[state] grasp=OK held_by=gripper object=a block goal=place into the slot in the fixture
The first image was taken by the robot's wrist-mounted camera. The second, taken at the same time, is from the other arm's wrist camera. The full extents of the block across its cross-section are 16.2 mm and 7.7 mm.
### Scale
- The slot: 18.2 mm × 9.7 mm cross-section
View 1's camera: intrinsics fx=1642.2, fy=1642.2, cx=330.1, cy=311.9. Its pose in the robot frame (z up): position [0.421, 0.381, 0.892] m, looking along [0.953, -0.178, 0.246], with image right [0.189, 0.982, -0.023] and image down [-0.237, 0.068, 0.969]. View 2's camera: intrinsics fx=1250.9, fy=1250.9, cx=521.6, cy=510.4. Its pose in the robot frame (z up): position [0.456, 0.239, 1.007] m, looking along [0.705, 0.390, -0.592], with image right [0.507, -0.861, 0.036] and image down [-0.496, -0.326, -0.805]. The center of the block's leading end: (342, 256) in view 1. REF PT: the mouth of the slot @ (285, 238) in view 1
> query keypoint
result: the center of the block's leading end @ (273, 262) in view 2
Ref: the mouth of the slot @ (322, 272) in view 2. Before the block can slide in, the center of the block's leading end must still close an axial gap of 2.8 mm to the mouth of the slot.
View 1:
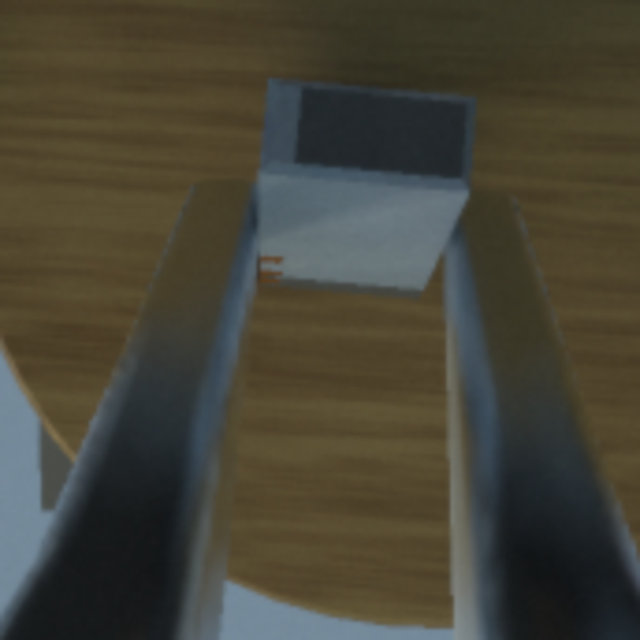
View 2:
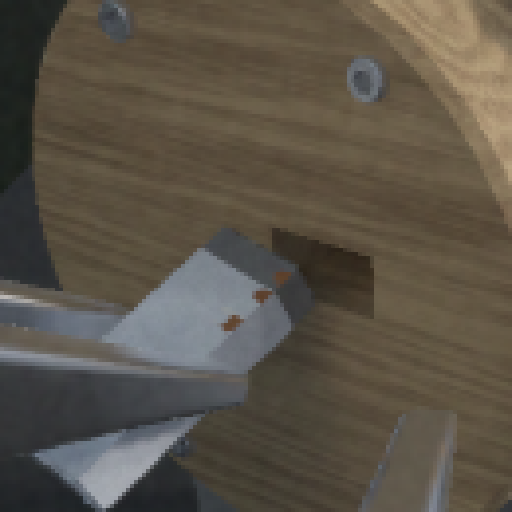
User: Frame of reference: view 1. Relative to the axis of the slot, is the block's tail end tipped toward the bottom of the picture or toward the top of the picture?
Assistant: Up
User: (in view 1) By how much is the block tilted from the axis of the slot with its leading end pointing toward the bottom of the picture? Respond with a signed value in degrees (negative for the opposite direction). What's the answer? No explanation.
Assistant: 25
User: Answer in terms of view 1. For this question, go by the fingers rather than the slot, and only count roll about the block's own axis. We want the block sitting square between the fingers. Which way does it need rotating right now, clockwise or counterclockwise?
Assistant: It needs rotating counterclockwise, by 3°.
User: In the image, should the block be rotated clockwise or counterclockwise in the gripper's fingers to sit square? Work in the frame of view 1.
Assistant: counterclockwise
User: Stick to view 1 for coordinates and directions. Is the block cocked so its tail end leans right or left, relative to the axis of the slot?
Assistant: Right
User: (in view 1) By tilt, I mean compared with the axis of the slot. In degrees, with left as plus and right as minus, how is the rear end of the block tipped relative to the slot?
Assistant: -12°
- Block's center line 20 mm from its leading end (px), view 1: (352, 207)
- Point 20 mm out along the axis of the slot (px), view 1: (239, 280)
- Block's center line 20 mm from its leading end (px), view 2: (174, 356)
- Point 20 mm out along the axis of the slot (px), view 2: (229, 327)
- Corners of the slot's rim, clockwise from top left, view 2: (270, 226), (372, 257), (375, 319), (275, 287)
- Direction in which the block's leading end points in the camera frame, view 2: [0.64, -0.71, 0.29]
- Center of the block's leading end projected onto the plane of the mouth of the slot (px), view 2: (286, 255)
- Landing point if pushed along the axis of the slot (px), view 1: (347, 251)
